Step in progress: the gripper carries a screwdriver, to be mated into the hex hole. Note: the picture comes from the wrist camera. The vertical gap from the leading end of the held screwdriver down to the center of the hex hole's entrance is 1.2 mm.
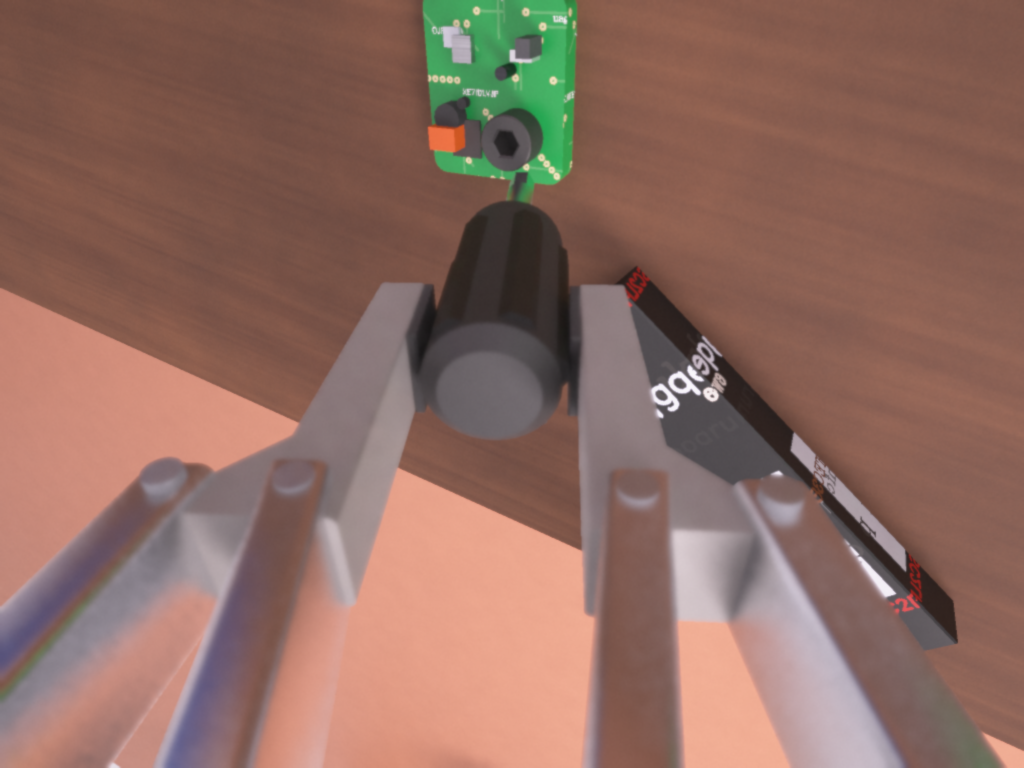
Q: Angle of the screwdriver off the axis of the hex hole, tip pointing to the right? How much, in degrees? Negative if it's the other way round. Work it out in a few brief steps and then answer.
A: Tip at [522, 182]
50 mm back along its center line: [510, 260]
If it were straight, that would be at [428, 250]
The difference has a component of 75.8 px to the right
At about 4.26 px/mm, that's 75.8 / 4.26 = 17.8 mm
Its rear end leans asin(17.8 / 50) = 21° that way, so its tip points to the left
Answer: -21
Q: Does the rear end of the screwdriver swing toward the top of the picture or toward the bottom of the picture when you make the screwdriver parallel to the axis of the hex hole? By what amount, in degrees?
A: 0 deg
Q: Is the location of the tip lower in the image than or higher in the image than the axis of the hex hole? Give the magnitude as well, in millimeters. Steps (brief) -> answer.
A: Tip at [522, 182], hex hole at [505, 144]
Gap along the axis ≈ 1.2 mm
Pushed straight in, it lands at [523, 180]
Its miss has a component of 34.0 px toward the bottom of the picture
Scale that way ≈ 3.74 px/mm
Offset = 34.0 / 3.74 = 9.1 mm
Answer: 9.1 mm lower
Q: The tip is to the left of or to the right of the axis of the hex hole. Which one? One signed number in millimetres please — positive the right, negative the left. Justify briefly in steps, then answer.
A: Tip at [522, 182], hex hole at [505, 144]
Gap along the axis ≈ 1.2 mm
Pushed straight in, it lands at [523, 180]
Its miss has a component of 19.2 px to the right
Scale that way ≈ 3.4 px/mm
Offset = 19.2 / 3.4 = 5.6 mm
Answer: 5.6
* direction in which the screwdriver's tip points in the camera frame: [0.06, -0.58, 0.81]
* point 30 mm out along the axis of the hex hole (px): [450, 176]
